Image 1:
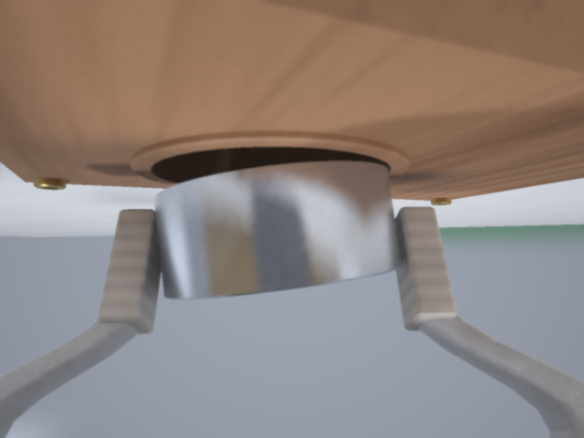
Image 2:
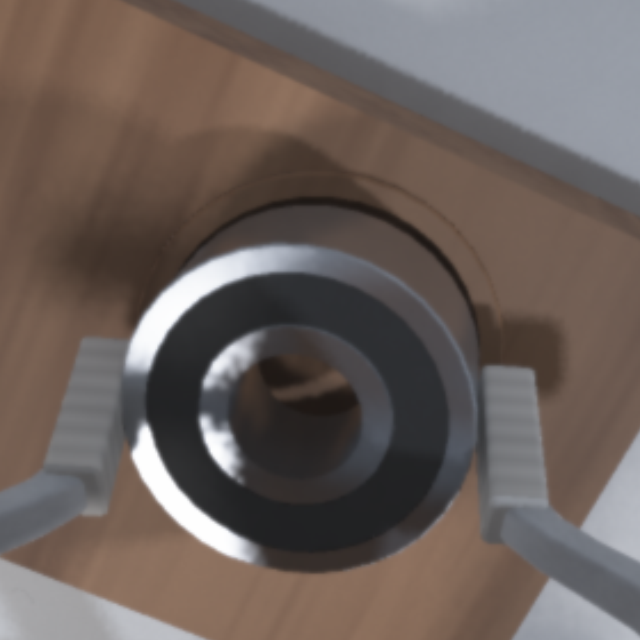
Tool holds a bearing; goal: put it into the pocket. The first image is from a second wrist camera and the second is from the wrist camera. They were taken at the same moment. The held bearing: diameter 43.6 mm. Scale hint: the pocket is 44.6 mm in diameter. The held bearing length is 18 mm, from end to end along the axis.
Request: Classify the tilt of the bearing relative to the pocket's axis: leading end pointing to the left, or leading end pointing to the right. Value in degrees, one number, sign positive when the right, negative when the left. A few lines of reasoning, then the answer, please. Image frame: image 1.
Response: Leading end at (272, 189)
10 mm back along its center line: (279, 240)
If it were straight, that would be at (273, 241)
The difference has a component of 6.2 px to the right
At about 5.27 px/mm, that's 6.2 / 5.27 = 1.2 mm
Its rear end leans asin(1.2 / 10) = 7° that way, so its leading end points to the left
So: -7
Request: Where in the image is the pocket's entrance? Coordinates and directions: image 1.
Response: (272, 175)
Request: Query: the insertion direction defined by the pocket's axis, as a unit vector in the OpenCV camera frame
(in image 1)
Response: [-0.01, -1.00, 0.08]
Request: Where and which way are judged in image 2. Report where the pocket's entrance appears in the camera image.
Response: (318, 352)
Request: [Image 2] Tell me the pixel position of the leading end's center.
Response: (317, 360)
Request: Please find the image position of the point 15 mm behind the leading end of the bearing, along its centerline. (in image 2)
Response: (298, 408)
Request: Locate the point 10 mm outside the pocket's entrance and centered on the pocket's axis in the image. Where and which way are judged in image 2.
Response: (315, 383)
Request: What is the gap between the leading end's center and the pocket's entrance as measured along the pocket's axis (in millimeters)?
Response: 2.7 mm
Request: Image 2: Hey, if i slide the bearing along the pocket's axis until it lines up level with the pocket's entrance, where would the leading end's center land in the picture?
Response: (318, 352)
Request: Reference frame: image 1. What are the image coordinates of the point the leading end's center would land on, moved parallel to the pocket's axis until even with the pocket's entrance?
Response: (272, 175)
